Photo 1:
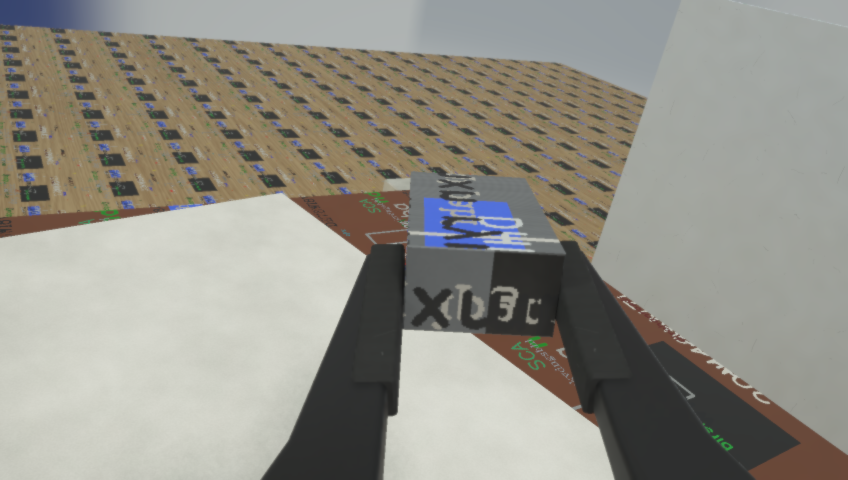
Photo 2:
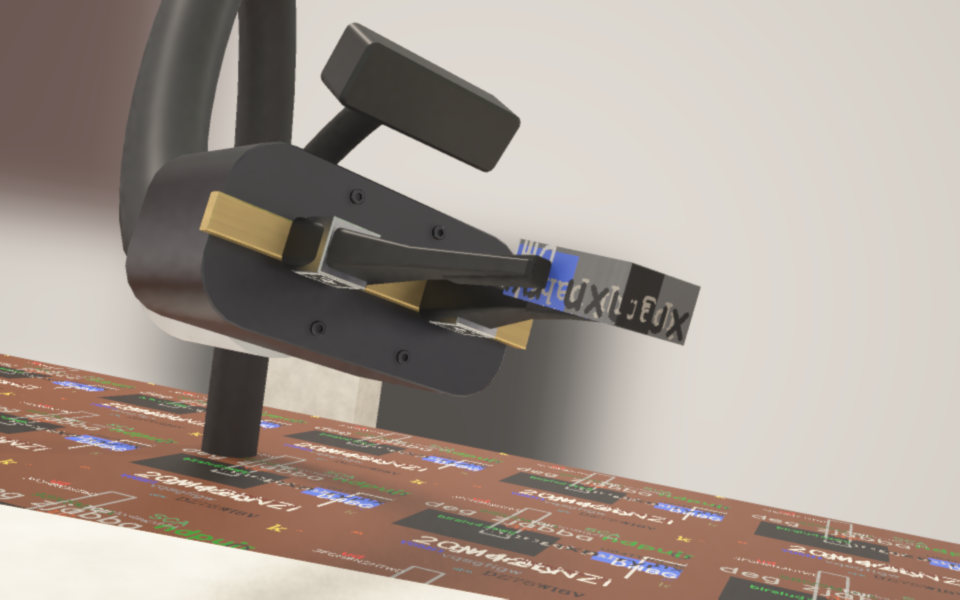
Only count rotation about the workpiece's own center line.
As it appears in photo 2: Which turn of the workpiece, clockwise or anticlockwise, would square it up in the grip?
Clockwise
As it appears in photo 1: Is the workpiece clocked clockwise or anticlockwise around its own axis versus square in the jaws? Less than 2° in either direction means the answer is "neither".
Clockwise
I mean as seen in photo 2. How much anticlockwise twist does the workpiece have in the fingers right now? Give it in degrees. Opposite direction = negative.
5
